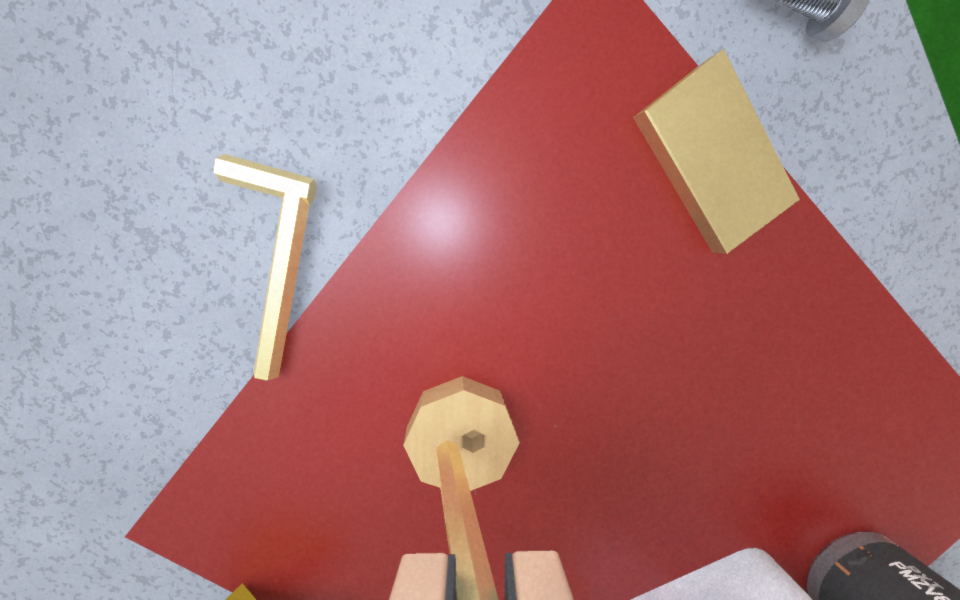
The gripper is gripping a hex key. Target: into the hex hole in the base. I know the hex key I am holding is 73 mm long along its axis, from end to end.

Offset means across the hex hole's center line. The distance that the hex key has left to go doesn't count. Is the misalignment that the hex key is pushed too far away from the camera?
No
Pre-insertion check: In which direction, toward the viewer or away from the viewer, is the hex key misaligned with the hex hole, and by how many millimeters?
Toward the viewer, 3.6 mm
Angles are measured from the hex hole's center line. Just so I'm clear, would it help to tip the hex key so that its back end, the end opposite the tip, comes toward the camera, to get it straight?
No
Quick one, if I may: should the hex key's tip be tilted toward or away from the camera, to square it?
Toward
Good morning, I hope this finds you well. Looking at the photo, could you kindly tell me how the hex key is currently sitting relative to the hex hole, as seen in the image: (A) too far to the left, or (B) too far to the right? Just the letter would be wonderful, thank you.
A
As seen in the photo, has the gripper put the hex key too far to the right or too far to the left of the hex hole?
It has put it too far to the left.
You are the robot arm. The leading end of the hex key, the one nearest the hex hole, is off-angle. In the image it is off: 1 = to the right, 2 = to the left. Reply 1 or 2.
2
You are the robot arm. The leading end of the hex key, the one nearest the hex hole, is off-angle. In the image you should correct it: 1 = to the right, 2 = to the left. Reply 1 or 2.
1
